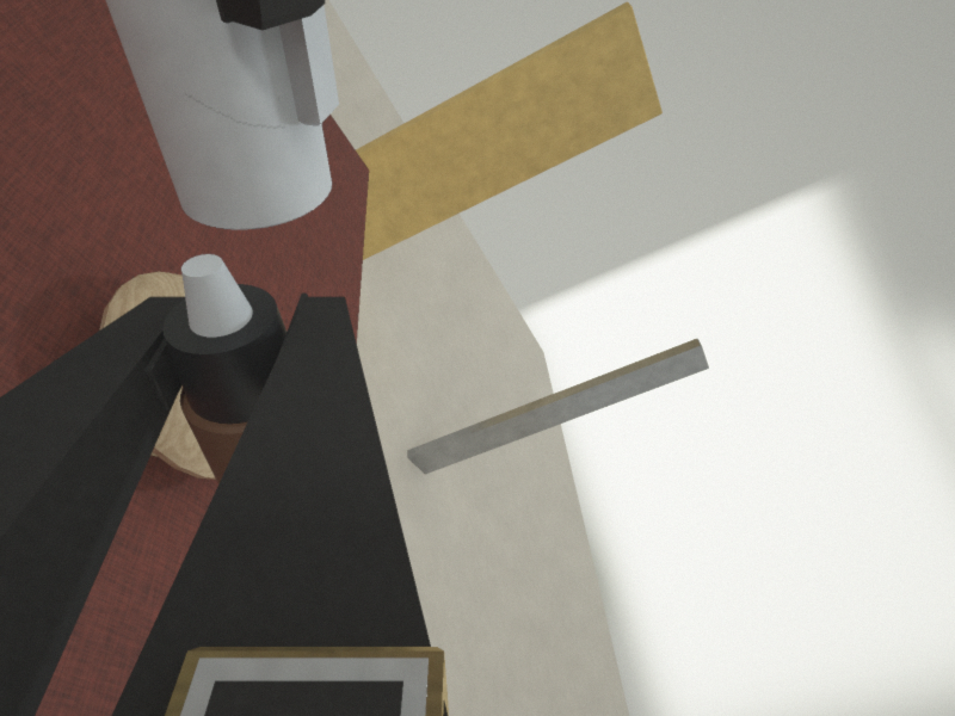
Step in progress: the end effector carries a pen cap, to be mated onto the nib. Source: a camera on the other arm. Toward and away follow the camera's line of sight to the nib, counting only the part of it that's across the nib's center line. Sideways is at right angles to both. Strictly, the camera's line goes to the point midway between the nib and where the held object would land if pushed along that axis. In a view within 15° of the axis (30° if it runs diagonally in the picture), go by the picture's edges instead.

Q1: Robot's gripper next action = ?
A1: Shift the pen cap 0.0086 m left and 0.0083 m closer to the camera. Then push it straight on.
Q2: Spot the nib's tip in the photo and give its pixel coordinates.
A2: (202, 265)
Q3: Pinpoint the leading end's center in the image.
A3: (258, 191)
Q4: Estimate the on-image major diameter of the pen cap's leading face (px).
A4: 151 px
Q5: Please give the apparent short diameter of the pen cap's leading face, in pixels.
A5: 69 px
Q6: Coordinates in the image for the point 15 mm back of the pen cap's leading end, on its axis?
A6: (224, 64)
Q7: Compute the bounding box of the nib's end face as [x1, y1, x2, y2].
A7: [181, 254, 222, 277]
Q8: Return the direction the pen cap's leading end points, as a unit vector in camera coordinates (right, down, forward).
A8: [0.00, 0.72, 0.69]
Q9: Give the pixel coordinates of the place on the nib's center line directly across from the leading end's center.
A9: (193, 241)
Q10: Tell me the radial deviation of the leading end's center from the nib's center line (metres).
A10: 0.0119 m
